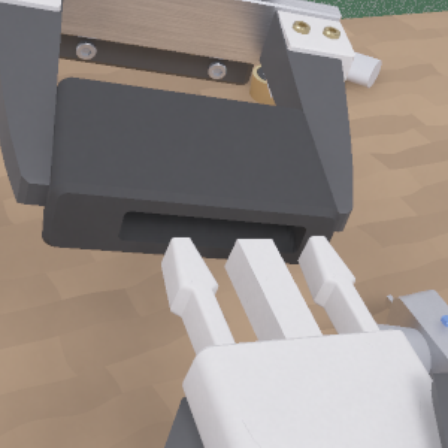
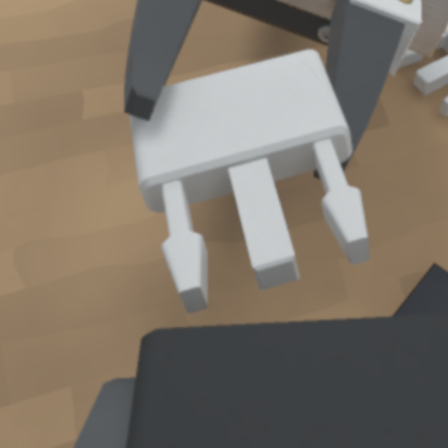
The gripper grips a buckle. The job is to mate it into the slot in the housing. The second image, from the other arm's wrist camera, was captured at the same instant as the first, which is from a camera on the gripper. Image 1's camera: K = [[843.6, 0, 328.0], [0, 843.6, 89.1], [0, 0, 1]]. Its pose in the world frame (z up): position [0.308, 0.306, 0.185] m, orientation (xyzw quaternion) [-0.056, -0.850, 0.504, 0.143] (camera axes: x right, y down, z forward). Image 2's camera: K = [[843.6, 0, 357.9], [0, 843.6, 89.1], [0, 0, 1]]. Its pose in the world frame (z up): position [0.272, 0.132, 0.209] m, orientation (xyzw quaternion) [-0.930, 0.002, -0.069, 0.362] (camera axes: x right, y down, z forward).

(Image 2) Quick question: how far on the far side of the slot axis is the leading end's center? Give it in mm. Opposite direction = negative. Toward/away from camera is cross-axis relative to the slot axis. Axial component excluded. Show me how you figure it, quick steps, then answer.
Image 2: leading end at (277, 275), slot at (300, 343)
Image 1: leading end at (247, 250), slot at (215, 233)
Let g be the gap along the axis, d the offset away from image 2's camera, and s the offset to the right in image 2
s ≈ -3.3 mm
In image 2 it looks 10.0 mm out along the axis: 0.86 g - 0.51 d - 0.01 s = 10.0
In image 1 it looks 3.7 mm out along the axis: 0.7 g + 0.68 d - 0.23 s = 3.7
Solving: g = 8.8 mm, d = -4.7 mm
So: -4.7
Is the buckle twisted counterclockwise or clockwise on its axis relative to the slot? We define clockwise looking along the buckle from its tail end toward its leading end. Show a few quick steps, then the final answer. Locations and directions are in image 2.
Across its leading end, its midline runs from (182, 303) to (369, 248)
Matched to the slot, that would run from (181, 298) to (369, 253)
So it's rolled about 6° clockwise
So: clockwise
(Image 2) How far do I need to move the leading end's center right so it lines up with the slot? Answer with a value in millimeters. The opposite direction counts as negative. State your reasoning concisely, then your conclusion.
Leading end at (277, 275), slot at (300, 343)
Gap along the axis ≈ 8.8 mm
Pushed straight in, it lands at (277, 326)
Its miss has a component of 23.1 px left
Scale that way ≈ 6.9 px/mm
Offset = 23.1 / 6.9 = 3.3 mm
So: 3.3
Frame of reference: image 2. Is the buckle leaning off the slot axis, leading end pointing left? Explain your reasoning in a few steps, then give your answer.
Leading end at (277, 275)
30 mm back along its center line: (240, 138)
If it were straight, that would be at (278, 133)
The difference has a component of 37.6 px left
At about 5.7 px/mm, that's 37.6 / 5.7 = 6.6 mm
Its tail end leans asin(6.6 / 30) = 13° that way, so its leading end points right
So: no
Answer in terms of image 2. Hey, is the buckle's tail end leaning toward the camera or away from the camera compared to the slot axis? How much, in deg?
away, 1 degree
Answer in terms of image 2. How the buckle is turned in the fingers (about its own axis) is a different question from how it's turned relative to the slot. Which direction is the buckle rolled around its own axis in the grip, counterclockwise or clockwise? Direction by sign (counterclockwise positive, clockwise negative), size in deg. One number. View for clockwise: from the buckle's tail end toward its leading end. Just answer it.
-28
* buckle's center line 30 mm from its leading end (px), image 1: (321, 402)
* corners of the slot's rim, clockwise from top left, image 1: (125, 210), (307, 226), (296, 253), (117, 240)
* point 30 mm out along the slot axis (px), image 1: (238, 375)
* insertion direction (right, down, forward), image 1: [-0.22, -0.56, 0.80]
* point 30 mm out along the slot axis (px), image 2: (297, 188)
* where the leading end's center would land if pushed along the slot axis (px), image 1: (239, 214)
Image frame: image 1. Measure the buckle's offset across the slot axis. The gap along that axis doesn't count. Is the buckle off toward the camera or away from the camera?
toward the camera
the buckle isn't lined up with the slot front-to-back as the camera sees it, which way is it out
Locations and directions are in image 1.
forward, toward the camera
